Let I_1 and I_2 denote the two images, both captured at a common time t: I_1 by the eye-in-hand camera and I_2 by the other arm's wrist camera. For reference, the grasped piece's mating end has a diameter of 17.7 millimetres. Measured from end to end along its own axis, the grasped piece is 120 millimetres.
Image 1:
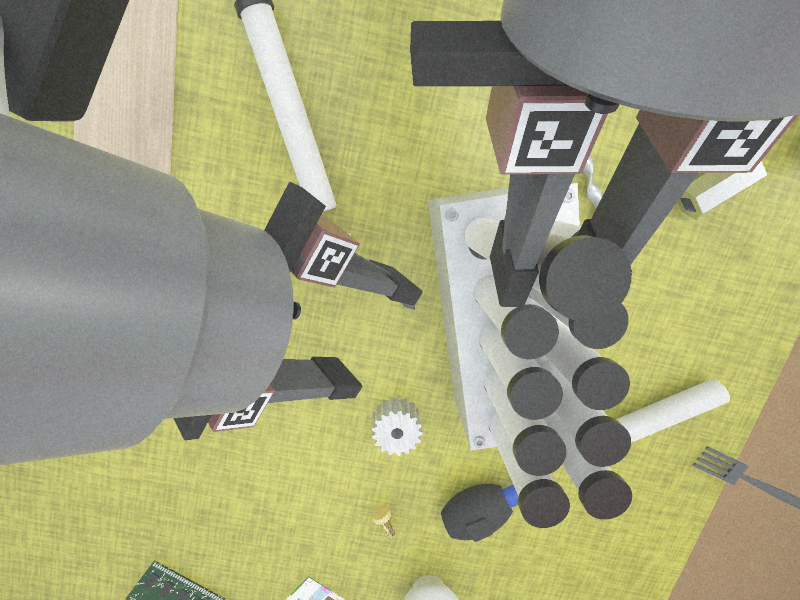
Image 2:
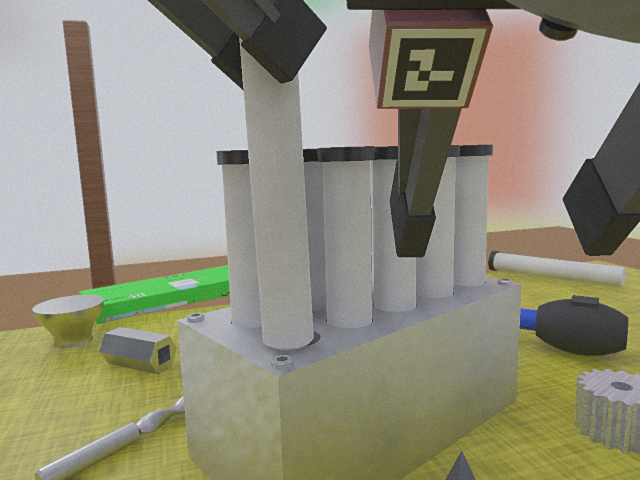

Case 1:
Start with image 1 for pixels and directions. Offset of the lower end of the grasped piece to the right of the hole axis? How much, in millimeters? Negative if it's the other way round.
-2
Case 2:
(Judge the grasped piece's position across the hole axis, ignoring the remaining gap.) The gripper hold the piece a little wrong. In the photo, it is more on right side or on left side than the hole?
Left side
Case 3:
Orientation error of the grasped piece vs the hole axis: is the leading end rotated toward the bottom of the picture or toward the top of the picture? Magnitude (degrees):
2° down
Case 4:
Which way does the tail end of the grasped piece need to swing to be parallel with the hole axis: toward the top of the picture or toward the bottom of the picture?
down
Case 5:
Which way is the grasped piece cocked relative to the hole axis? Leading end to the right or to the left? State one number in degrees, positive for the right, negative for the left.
0
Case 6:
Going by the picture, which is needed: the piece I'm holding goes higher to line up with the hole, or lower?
lower
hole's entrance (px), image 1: (485, 242)
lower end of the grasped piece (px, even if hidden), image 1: (481, 234)
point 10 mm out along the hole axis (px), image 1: (489, 244)
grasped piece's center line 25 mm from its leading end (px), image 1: (493, 239)
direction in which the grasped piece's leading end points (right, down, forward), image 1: [-0.01, -0.22, 0.98]
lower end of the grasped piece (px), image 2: (288, 341)
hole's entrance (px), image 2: (295, 337)
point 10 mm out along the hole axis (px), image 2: (293, 310)
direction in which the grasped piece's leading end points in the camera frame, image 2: [0.05, 0.98, 0.18]
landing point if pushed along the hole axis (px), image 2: (288, 342)
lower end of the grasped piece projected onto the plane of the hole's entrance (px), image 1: (481, 234)
